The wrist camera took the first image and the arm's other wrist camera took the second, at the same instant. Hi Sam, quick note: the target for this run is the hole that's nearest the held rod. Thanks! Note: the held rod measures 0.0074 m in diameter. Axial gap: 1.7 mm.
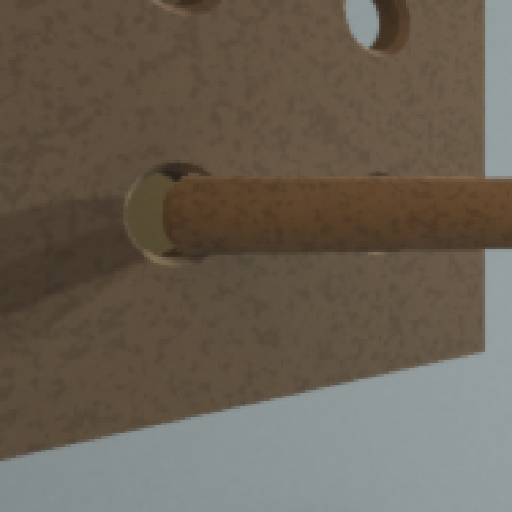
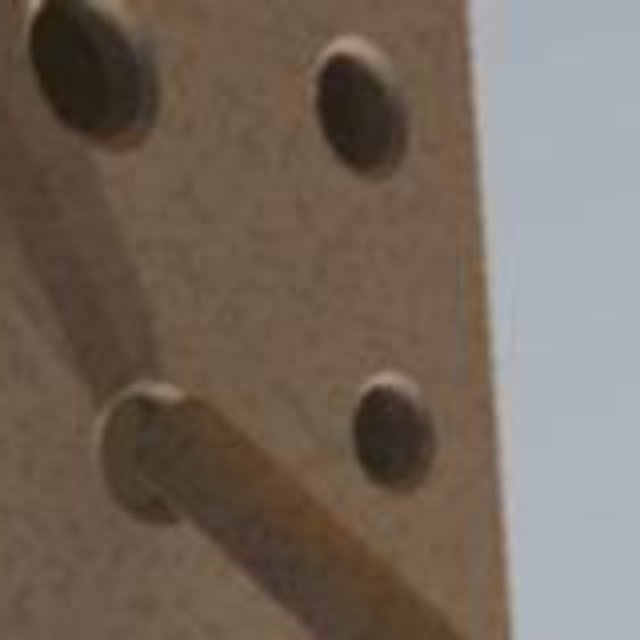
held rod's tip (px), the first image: [176, 215]
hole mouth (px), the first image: [179, 214]
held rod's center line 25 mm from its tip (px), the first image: [467, 213]
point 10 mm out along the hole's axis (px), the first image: [260, 214]
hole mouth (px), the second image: [158, 454]
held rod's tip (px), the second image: [169, 433]
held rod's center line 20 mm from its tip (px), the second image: [364, 614]
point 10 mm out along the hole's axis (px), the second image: [258, 464]
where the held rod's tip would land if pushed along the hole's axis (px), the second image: [153, 432]
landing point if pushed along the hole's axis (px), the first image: [162, 215]
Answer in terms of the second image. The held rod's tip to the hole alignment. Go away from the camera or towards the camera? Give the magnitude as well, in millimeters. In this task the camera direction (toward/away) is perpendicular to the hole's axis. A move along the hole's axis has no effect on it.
away, 0.3 mm
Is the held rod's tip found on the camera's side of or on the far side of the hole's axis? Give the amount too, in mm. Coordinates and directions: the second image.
camera's side, 0.3 mm
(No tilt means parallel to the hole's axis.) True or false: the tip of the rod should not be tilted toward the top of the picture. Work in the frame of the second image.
True
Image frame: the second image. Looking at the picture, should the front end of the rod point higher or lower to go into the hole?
lower
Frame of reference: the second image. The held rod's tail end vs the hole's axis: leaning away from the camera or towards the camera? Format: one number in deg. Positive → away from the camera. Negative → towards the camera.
5.2
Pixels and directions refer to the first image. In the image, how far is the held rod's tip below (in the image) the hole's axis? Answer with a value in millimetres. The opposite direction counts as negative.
0.1
